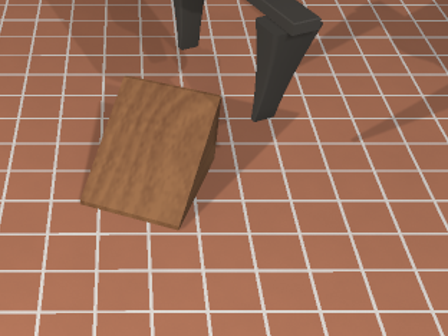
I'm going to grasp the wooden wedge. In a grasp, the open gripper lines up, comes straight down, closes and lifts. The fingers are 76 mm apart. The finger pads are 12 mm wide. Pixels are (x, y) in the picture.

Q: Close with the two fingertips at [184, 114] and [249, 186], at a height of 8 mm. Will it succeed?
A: No.
